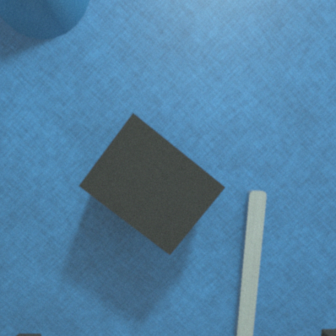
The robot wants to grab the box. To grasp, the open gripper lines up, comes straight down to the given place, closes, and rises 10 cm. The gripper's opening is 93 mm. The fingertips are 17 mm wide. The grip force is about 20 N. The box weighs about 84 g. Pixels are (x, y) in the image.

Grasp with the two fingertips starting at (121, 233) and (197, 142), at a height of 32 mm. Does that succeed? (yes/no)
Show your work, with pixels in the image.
Way in: clear.
The fingers overlap it by 40 mm from their tips.
Width at the pads: 63 mm
Once gripped, the pads press on it head-on.
Weight: about 84 g
Center of mass: (151, 183), 8 mm horizontally from the middle of where it's gripped
The pads can hold that.
Answer: yes
